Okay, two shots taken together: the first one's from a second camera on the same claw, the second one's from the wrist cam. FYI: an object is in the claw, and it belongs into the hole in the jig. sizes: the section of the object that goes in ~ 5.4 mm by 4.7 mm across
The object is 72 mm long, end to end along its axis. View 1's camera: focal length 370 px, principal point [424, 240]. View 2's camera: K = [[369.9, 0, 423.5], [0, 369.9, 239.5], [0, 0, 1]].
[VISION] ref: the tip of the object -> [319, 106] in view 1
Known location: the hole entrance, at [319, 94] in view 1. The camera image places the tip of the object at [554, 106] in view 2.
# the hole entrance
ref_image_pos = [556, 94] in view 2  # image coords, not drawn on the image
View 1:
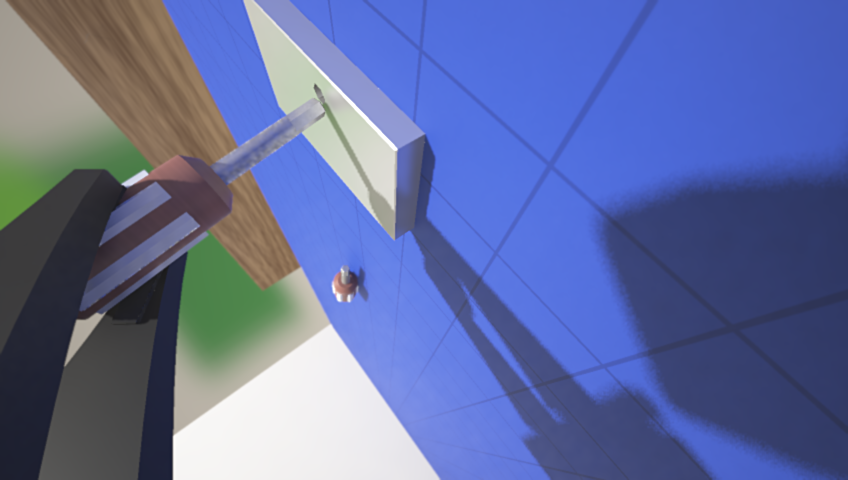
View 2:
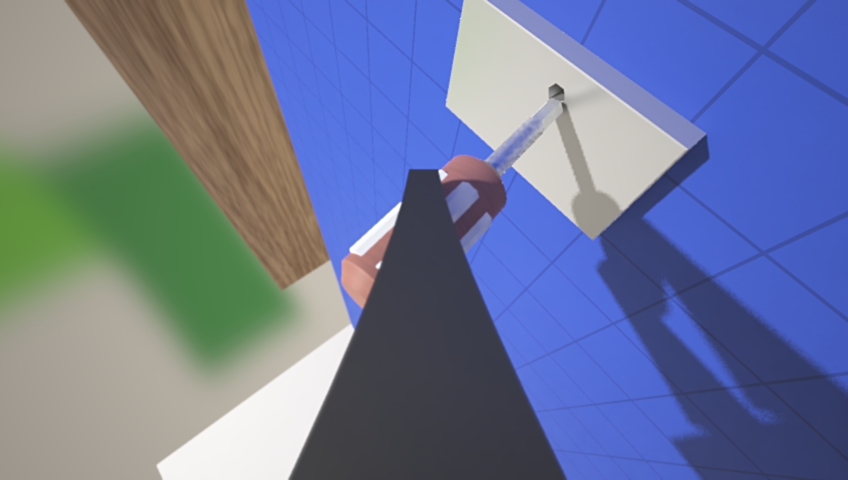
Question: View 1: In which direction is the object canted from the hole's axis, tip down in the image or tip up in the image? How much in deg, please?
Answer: Up, 8°
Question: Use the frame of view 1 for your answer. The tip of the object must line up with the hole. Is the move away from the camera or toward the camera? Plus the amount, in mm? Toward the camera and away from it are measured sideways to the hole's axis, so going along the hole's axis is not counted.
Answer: Toward, 0.1 mm
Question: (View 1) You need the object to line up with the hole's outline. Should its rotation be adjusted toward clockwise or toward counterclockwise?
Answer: It should be adjusted toward clockwise.
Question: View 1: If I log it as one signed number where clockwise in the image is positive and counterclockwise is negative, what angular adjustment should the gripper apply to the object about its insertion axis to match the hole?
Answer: 8°
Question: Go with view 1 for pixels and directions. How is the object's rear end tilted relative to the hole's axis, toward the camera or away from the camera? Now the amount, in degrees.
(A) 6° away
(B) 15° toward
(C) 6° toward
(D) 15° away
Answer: C
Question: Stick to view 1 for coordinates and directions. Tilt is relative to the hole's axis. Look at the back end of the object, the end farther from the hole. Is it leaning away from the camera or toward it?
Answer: Toward it
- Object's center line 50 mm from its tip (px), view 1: [144, 227]
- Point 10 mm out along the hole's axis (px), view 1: [285, 109]
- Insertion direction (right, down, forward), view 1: [0.77, -0.53, 0.35]
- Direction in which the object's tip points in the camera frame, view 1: [0.65, -0.66, 0.38]
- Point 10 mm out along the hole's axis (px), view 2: [531, 109]
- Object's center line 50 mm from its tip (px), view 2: [434, 227]
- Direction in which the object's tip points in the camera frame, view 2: [0.65, -0.66, 0.38]
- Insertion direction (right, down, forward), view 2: [0.77, -0.53, 0.35]
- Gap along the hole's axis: 1.5 mm
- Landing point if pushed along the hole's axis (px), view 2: [558, 104]
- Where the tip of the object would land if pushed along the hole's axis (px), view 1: [324, 104]
